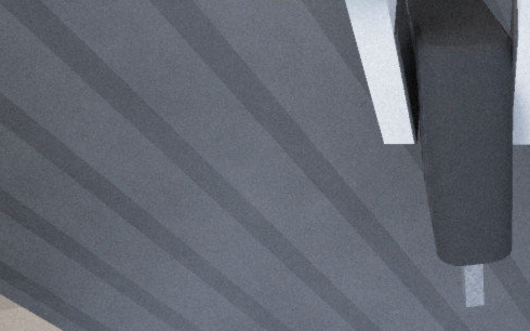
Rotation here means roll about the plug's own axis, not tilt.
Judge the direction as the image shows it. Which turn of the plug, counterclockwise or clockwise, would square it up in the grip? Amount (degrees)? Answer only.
clockwise, 9°
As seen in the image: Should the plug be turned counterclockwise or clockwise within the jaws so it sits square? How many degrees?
clockwise, 9°
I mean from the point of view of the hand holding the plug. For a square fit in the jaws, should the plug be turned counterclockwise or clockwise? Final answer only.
clockwise
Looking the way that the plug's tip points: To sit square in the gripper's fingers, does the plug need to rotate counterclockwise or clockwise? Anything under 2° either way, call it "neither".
clockwise
